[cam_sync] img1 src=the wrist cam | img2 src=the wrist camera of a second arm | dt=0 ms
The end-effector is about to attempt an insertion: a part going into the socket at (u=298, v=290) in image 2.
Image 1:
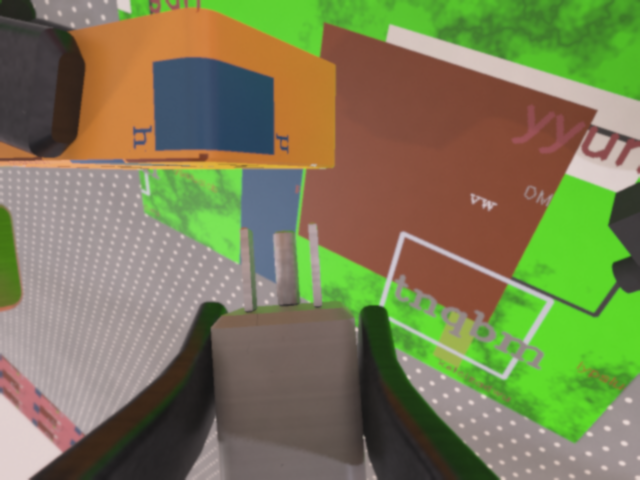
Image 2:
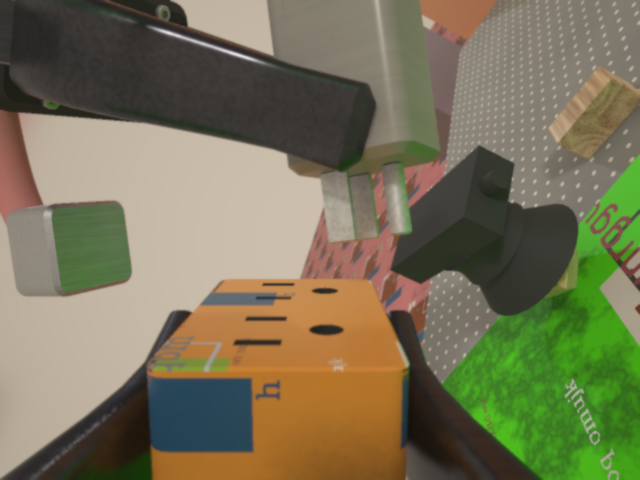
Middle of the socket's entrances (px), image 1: [226, 166]
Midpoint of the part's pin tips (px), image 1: [281, 228]
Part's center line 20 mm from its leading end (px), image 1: [288, 329]
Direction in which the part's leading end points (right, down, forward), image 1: [-0.07, -1.00, 0.07]
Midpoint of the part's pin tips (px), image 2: [376, 238]
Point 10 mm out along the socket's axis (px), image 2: [298, 247]
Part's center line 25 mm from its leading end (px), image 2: [361, 127]
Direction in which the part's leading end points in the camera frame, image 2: [0.13, 0.99, -0.02]
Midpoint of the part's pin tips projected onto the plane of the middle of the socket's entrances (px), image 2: [375, 290]
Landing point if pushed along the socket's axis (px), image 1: [281, 168]
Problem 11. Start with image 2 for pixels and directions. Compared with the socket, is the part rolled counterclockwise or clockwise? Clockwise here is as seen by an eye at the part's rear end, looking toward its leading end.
Clockwise
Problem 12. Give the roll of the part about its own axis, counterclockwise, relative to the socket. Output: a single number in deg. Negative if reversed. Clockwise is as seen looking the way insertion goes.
-28
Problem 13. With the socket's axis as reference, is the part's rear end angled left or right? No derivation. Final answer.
Left
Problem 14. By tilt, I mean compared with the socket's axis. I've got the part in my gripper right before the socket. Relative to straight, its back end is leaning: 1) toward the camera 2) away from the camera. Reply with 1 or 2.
2
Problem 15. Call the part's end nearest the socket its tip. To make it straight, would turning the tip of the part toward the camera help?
No
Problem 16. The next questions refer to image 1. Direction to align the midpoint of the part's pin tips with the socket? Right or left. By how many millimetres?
10.0 mm left
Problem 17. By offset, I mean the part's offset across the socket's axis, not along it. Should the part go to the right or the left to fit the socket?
It should go to the left.
